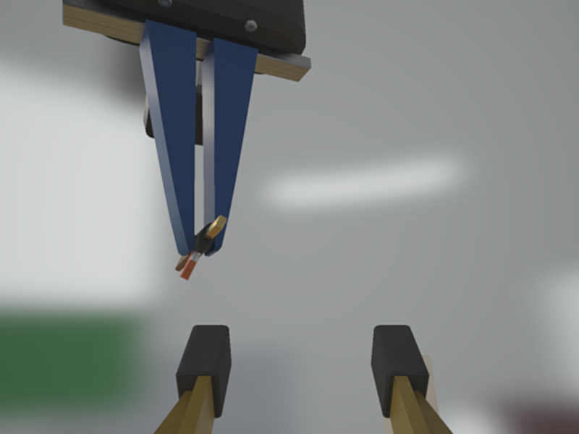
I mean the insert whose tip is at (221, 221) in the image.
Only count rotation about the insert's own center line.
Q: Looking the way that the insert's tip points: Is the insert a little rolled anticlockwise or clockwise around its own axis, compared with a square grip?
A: anticlockwise
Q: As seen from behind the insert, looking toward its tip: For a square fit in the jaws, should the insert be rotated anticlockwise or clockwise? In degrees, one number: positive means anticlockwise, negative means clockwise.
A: -27
